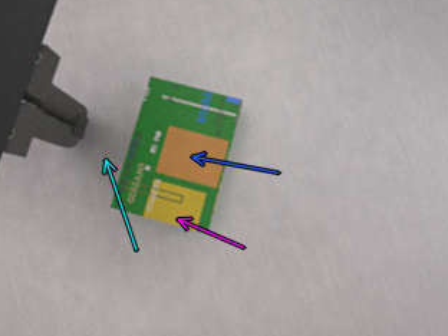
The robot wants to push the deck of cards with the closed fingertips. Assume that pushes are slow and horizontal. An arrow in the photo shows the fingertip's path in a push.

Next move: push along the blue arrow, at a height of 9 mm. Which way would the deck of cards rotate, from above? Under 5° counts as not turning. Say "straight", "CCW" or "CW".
straight
